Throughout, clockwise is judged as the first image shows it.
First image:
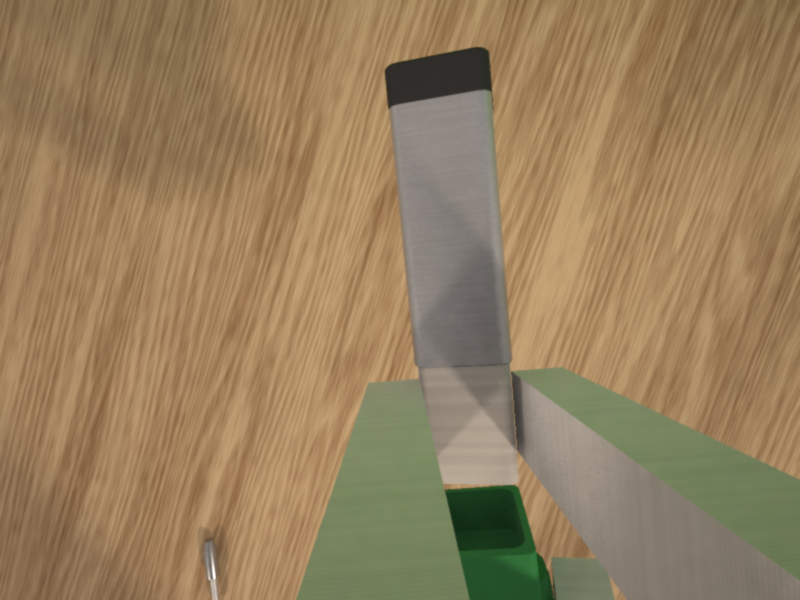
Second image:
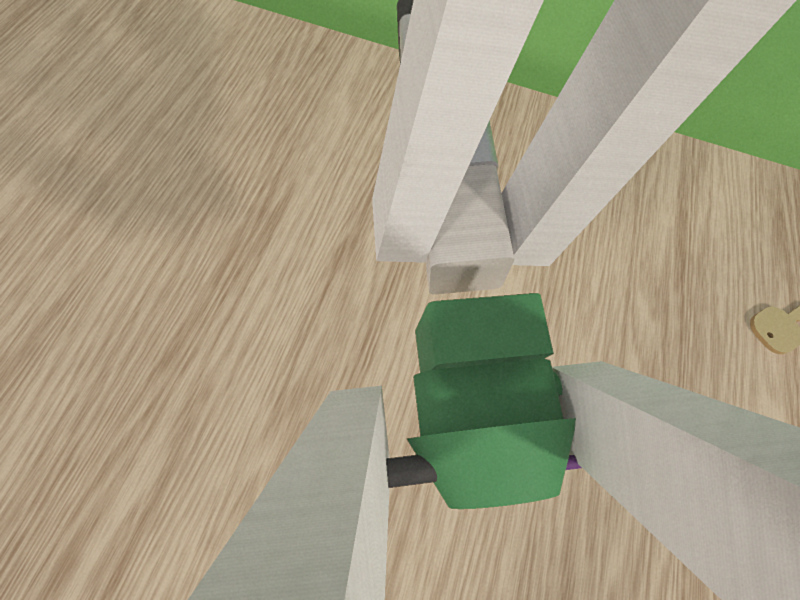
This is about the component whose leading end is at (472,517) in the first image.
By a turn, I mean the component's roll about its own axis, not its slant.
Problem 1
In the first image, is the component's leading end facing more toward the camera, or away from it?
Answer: toward

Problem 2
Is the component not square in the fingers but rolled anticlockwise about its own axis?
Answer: yes

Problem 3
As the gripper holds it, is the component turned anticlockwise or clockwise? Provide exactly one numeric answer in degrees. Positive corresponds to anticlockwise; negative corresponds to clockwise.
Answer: 7
